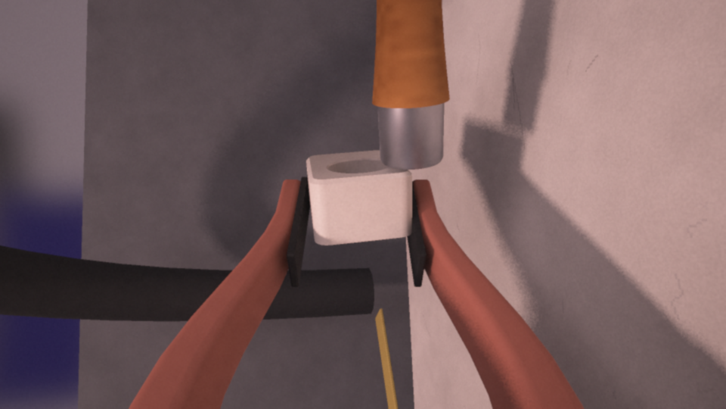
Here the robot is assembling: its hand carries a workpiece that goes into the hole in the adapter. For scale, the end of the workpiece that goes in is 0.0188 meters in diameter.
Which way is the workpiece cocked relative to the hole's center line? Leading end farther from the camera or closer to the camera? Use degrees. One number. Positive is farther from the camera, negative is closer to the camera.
6.0
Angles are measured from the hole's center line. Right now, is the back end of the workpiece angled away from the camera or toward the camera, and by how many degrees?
Toward the camera, 6.0 degrees
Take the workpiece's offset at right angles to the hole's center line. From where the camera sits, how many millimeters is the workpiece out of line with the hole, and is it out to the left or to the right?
16.2 mm, to the right
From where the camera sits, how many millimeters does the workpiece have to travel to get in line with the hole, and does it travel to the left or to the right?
16.2 mm, to the left
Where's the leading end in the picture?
(411, 159)
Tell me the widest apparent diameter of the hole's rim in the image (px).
62
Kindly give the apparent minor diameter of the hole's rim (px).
14
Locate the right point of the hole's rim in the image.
(389, 164)
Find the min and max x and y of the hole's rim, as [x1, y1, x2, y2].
[327, 158, 389, 172]
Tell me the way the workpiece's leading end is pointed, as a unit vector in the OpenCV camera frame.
[0.07, 0.90, 0.42]
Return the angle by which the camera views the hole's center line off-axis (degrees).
77.1
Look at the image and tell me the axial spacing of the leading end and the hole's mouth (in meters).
0.0016
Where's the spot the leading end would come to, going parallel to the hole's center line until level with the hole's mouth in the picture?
(411, 164)
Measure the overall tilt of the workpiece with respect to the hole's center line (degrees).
6.1
